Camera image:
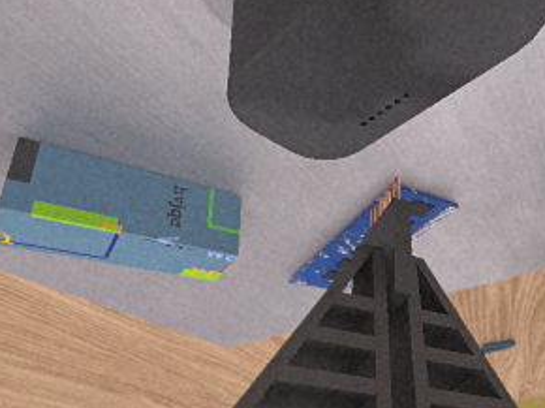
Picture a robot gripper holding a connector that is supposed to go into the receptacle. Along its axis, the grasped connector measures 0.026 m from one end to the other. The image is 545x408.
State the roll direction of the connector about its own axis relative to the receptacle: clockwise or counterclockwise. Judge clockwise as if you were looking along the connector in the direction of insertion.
counterclockwise

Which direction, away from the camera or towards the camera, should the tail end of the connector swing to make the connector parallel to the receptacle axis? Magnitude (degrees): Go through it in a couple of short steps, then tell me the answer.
If it were straight, the connector would be seen about 57° from end-on
It's seen about 54° from end-on
Its tail end leans 57 - 54 = 3° towards the camera, so its tip points away from the camera
So: away, 3°

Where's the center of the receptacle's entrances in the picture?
(384, 110)

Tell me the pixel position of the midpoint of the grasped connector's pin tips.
(384, 195)

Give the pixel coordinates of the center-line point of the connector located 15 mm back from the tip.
(385, 258)

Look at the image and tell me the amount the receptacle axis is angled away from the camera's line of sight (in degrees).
47°

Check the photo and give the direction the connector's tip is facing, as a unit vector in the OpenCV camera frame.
[-0.02, -0.87, 0.50]

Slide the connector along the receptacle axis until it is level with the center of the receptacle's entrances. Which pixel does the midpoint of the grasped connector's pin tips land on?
(376, 114)

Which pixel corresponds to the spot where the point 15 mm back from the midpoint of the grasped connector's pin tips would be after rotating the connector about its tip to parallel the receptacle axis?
(391, 259)
